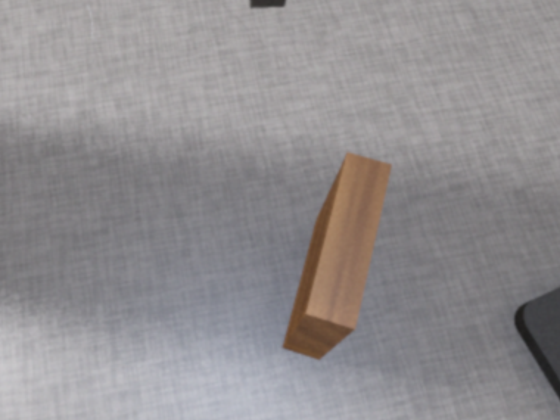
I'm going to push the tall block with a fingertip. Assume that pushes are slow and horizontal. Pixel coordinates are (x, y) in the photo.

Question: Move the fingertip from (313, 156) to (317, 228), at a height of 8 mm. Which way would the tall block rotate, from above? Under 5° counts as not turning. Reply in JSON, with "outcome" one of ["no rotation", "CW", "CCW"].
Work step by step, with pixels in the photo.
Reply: In the photo, it goes mostly down.
The center of mass is at (332, 264). Projected to the push's height, it's at (320, 282).
The push's line passes through the center of mass.
Pushing down, through the center of mass, slides it with almost no turn.
Answer: {"outcome": "no rotation"}
